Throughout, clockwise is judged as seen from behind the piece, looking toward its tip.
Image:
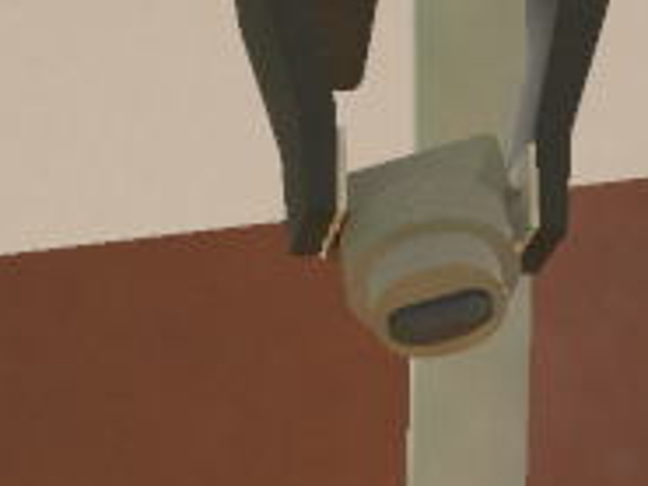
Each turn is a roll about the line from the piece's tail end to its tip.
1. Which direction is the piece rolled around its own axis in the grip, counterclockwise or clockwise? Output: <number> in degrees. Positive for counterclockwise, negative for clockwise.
-27
